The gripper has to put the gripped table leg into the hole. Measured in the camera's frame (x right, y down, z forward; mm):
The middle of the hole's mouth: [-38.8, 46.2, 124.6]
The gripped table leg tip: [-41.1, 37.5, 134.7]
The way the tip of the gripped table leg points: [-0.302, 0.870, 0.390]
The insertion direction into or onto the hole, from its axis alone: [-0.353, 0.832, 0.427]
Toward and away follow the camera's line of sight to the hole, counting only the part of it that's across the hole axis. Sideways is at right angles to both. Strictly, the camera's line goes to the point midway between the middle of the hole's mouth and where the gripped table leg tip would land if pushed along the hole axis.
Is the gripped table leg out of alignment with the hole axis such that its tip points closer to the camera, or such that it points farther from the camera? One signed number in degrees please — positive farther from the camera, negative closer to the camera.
-3
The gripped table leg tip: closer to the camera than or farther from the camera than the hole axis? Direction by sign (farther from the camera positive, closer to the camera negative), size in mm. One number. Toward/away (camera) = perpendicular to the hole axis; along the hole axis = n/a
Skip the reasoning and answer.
13.1
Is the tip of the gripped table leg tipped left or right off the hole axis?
Right
